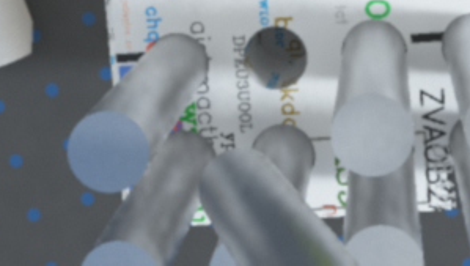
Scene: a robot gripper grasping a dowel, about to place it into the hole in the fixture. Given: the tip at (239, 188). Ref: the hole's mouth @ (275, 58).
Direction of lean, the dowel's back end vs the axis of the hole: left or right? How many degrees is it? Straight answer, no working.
17.9° right
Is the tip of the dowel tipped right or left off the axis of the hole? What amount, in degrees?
17.9° left
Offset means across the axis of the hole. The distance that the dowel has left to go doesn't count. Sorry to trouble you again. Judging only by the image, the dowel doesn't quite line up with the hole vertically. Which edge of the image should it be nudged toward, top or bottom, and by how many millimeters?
Top, 5.4 mm
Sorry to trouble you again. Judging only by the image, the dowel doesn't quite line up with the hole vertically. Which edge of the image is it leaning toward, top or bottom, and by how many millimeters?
Bottom, 5.4 mm
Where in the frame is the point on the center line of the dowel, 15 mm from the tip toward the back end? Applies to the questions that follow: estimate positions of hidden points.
(268, 228)
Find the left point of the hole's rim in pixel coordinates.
(243, 57)
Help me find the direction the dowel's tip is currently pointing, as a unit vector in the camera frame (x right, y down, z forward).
[-0.26, -0.06, 0.96]
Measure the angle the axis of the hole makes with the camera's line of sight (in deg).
12.0
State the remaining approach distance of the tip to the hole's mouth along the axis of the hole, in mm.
Hard to tell when looking along the axis: roughly 46 to 67 mm. A look from the side would settle it.
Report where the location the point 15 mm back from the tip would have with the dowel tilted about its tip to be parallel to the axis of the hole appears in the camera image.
(223, 230)
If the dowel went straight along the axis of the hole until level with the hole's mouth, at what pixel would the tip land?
(274, 92)
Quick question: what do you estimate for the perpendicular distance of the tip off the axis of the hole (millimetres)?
5.4
